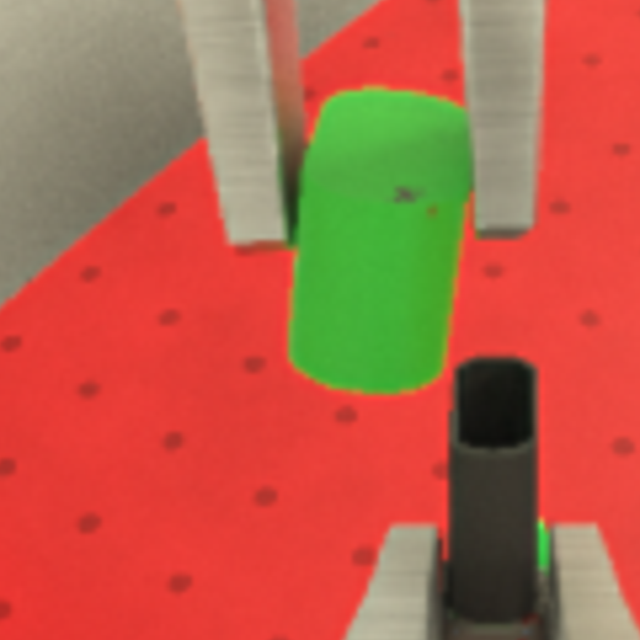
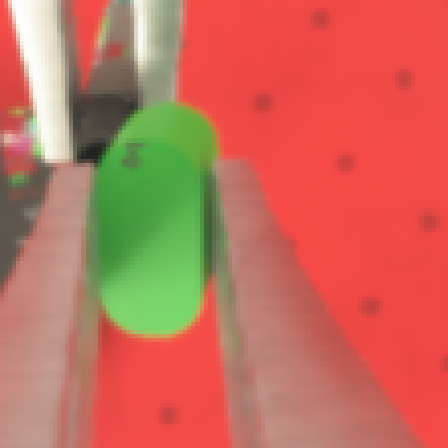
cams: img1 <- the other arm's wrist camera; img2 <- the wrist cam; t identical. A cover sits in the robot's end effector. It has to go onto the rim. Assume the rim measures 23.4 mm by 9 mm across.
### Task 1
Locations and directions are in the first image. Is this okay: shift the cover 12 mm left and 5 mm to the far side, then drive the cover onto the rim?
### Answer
No. That move goes the wrong way. Swing the cover's tail end 8° left and 4° to the far side, pivoting on its leading end. Shift the cover 12 mm right and 5 mm to the far side. Then slide it straight on.
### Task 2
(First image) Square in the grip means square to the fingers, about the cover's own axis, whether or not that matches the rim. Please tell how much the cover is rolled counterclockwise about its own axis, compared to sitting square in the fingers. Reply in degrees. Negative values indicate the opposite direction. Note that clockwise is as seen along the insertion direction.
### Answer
0
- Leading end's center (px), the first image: [372, 320]
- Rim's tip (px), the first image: [494, 402]
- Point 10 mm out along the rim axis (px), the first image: [494, 311]
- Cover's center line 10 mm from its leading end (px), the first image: [383, 225]
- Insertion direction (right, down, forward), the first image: [0.00, 0.83, 0.56]
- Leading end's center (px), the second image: [171, 195]
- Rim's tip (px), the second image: [103, 201]
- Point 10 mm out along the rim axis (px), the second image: [98, 227]
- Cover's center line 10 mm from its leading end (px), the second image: [159, 219]
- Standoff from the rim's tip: 12 mm
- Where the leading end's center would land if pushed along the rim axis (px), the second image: [173, 166]
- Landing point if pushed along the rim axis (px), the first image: [377, 428]
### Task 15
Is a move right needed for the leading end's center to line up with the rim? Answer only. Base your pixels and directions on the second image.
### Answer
No
